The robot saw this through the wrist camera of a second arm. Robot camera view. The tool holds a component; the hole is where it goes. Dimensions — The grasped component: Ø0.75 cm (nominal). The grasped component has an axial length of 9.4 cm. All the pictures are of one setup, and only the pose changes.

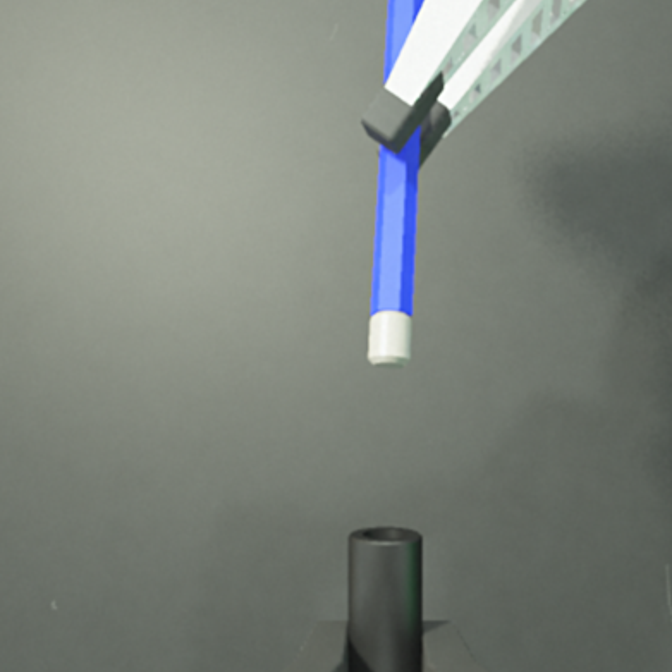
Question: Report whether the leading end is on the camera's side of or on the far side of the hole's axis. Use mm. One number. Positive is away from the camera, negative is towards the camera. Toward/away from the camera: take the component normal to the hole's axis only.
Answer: 3.6
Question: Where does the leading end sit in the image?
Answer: (389, 365)

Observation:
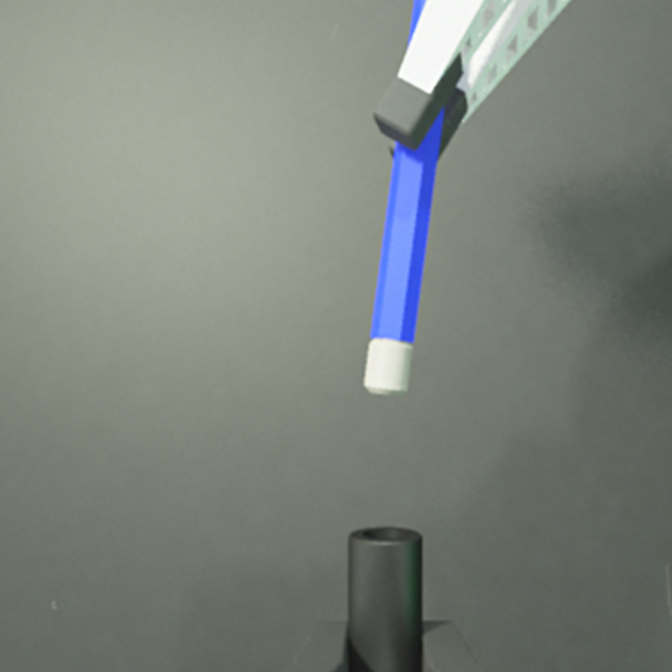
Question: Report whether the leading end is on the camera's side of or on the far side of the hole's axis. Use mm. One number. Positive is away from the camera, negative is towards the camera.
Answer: 0.0
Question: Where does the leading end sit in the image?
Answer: (385, 393)

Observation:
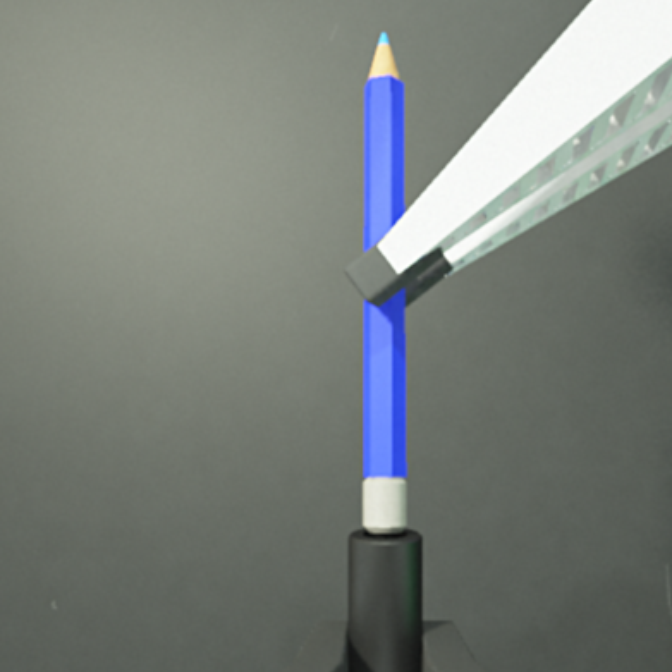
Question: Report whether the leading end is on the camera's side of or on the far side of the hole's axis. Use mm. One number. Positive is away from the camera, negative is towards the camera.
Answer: -0.1
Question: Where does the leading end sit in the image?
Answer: (385, 531)

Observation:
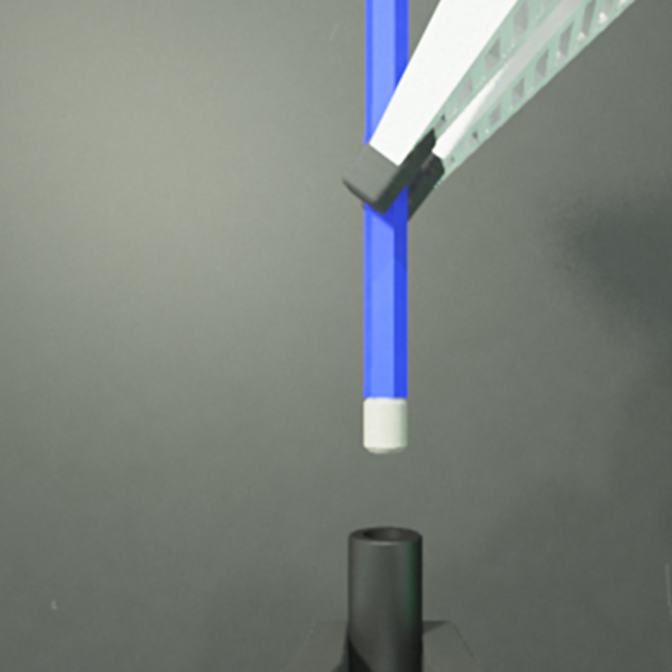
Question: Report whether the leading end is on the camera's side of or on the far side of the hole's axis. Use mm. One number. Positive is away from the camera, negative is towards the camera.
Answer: 0.0
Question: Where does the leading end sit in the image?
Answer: (385, 451)

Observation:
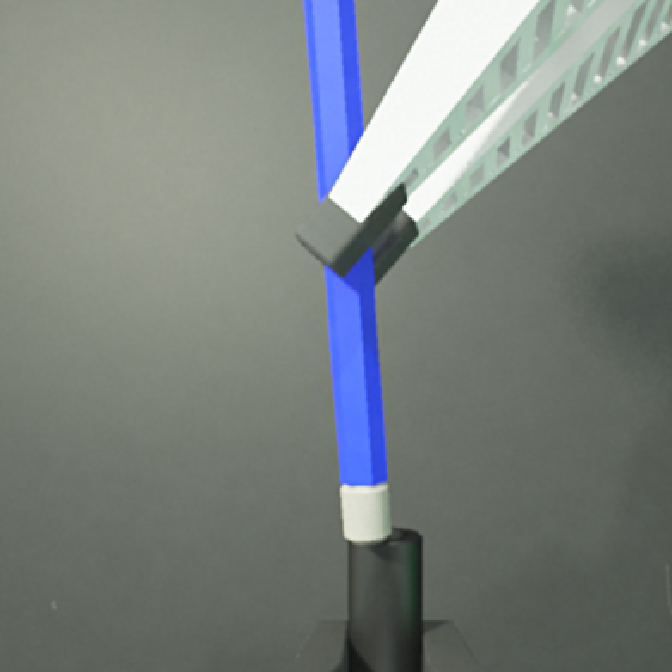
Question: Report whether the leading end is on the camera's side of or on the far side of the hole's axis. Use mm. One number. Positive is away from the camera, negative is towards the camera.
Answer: -9.5
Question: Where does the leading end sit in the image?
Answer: (368, 538)

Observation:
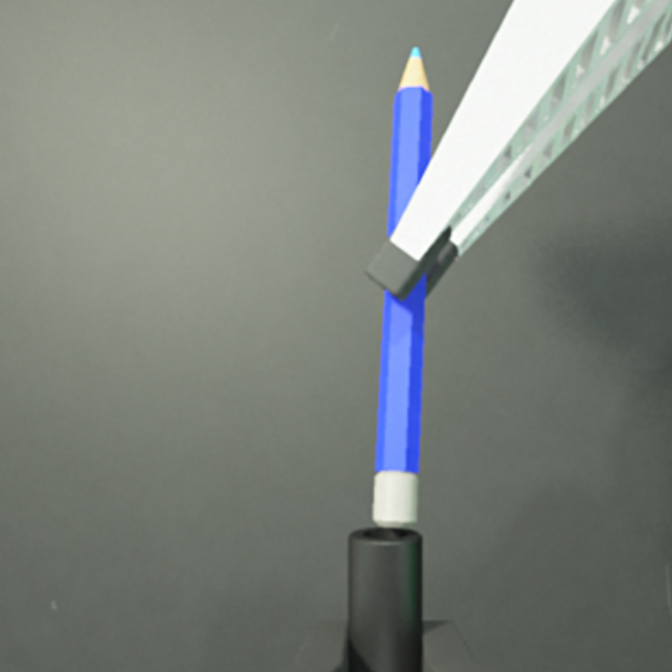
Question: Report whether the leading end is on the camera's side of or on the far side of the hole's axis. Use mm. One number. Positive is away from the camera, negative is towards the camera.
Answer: -0.5
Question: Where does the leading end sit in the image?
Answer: (394, 526)

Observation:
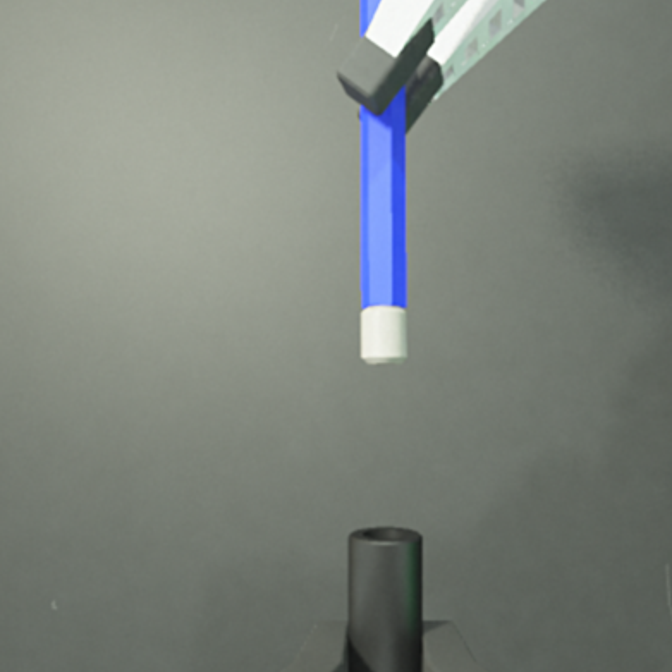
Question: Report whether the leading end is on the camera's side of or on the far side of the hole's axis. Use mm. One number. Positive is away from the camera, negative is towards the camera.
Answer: -5.1
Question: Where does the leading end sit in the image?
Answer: (384, 363)

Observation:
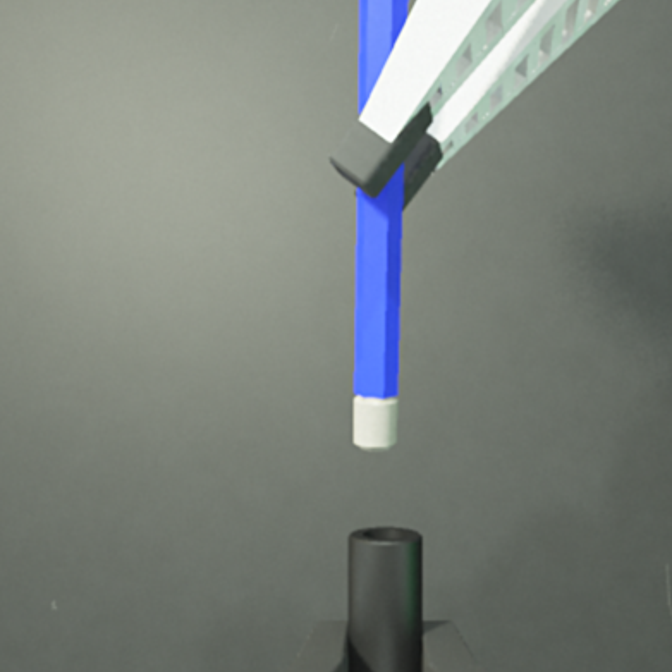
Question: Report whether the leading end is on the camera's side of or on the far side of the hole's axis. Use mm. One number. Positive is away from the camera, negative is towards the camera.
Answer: 0.6
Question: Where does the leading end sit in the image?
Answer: (375, 446)
